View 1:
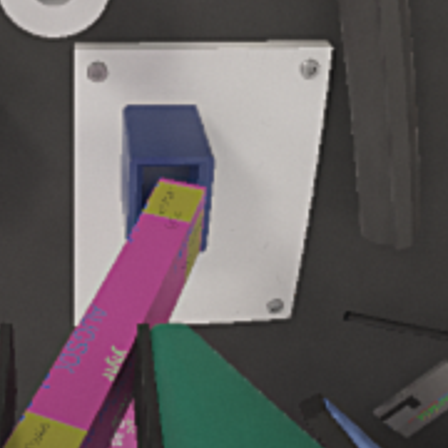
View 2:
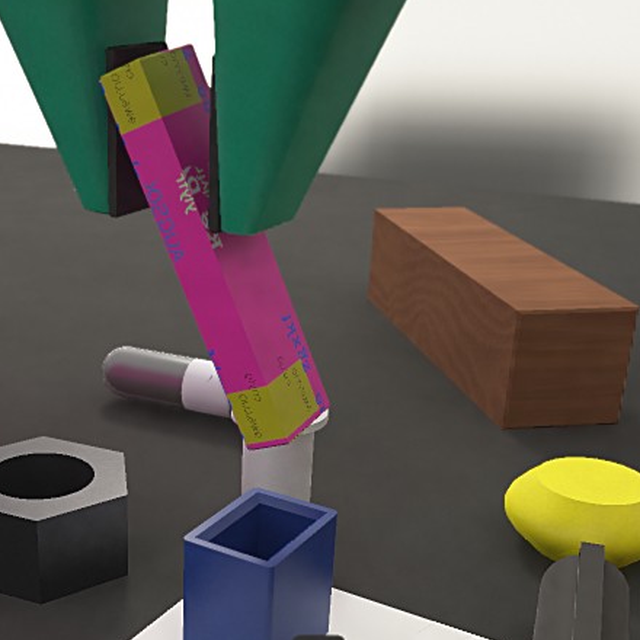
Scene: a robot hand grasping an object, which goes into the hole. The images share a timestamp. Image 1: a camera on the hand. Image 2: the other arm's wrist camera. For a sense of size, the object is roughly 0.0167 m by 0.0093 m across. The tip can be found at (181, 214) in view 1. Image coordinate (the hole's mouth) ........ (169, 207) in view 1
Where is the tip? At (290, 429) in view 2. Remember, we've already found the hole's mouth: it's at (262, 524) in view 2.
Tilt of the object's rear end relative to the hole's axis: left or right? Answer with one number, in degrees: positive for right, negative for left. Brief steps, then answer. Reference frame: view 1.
Tip at (181, 214)
50 mm back along its center line: (86, 401)
If it were straight, that would be at (220, 394)
The difference has a component of 134.6 px left
At about 6.65 px/mm, that's 134.6 / 6.65 = 20.2 mm
Its rear end leans asin(20.2 / 50) = 24° that way, so its tip points right
So: -24
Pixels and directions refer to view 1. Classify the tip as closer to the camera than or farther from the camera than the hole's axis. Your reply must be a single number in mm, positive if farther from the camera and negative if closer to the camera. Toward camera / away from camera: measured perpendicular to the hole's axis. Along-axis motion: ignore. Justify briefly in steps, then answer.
View 1: tip at (181, 214), hole at (169, 207)
View 2: tip at (290, 429), hole at (262, 524)
Let g be the gap along the axis, d the offset away from view 1's camera, and s the offset to the right in view 1
s ≈ 2.1 mm
In view 1 it looks 1.9 mm out along the axis: 0.56 g + 0.83 d - 0.01 s = 1.9
In view 2 it looks 18.0 mm out along the axis: 0.88 g - 0.45 d - 0.13 s = 18.0
Solving: g = 16.3 mm, d = -8.7 mm
So: -8.7
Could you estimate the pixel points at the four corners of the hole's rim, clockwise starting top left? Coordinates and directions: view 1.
(143, 170), (200, 168), (194, 242), (140, 243)
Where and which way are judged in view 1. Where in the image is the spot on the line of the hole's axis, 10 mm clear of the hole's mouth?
(174, 232)
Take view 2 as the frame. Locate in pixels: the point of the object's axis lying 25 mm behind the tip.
(241, 305)
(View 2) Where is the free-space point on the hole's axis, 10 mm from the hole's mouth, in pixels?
(264, 476)
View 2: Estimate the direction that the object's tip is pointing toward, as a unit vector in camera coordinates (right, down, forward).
[0.38, 0.90, 0.24]
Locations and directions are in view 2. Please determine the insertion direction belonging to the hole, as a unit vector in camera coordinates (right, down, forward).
[-0.01, 0.92, 0.40]
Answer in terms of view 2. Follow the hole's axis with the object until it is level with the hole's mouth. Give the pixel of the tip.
(286, 506)
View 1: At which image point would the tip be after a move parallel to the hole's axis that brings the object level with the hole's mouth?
(172, 173)
